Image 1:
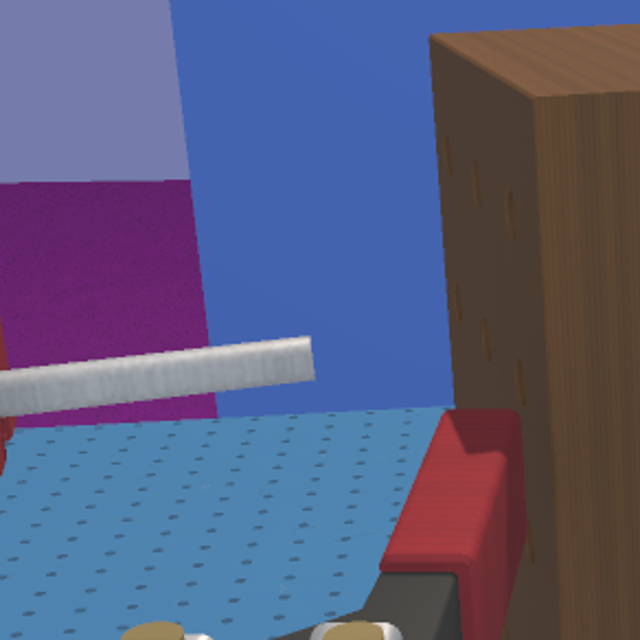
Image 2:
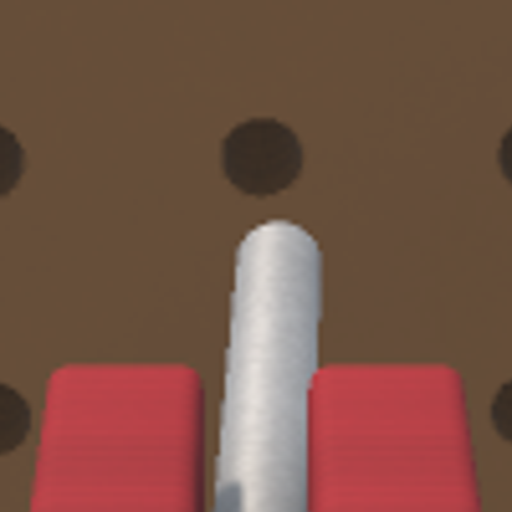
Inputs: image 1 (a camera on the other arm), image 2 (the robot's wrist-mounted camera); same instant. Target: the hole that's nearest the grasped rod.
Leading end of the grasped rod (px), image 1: (312, 357)
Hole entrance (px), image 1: (486, 340)
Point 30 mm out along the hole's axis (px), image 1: (230, 366)
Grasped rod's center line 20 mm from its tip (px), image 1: (135, 378)
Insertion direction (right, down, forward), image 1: [0.94, -0.12, 0.30]
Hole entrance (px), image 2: (262, 158)
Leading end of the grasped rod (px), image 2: (279, 261)
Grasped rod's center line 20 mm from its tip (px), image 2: (270, 391)
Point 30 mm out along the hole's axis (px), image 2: (284, 314)
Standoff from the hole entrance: 20.7 mm
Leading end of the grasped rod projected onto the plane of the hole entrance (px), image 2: (264, 158)
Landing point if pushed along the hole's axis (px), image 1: (486, 340)
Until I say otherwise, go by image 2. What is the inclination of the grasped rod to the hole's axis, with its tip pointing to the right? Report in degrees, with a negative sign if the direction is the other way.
4
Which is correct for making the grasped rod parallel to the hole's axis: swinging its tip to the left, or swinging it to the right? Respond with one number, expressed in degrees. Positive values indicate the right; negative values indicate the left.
-4
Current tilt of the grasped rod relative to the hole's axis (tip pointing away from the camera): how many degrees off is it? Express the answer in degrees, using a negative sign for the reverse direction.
-1
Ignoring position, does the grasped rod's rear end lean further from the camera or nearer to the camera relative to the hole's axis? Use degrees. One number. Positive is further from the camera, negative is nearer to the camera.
1
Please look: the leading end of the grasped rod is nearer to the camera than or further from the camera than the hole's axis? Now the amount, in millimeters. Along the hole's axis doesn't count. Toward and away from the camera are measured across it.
0.0 mm
